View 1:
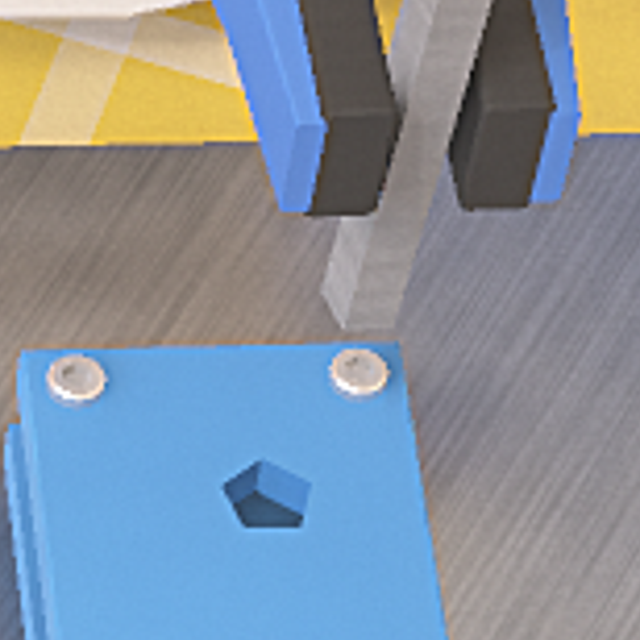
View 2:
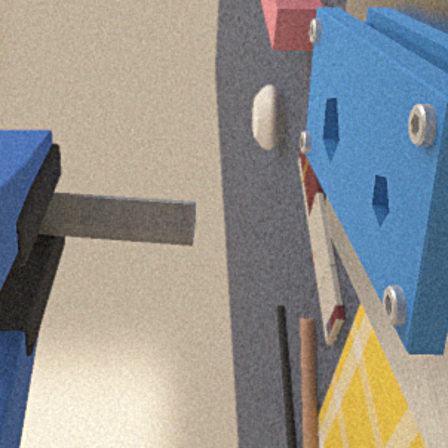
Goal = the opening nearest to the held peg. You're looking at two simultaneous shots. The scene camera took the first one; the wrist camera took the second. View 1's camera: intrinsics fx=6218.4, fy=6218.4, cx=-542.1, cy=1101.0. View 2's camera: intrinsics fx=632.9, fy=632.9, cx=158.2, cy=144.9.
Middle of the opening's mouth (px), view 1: (268, 496)
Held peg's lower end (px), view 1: (363, 299)
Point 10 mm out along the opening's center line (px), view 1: (280, 440)
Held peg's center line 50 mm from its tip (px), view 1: (444, 21)
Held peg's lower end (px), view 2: (194, 222)
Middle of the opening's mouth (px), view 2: (380, 199)
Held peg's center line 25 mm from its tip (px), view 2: (65, 213)
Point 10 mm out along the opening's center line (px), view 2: (325, 198)
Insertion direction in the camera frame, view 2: [1.00, 0.01, -0.03]
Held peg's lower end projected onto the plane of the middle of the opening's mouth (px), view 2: (376, 225)
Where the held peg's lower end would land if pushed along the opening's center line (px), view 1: (316, 496)
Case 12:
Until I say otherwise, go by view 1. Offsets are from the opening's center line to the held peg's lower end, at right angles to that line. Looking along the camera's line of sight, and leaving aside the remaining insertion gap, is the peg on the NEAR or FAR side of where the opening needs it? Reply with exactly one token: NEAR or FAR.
FAR
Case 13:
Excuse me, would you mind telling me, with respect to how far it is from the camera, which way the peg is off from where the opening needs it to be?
Too far from the camera
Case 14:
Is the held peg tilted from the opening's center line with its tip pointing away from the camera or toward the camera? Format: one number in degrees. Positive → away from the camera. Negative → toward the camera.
6
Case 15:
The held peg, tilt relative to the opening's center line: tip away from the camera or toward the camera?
Away
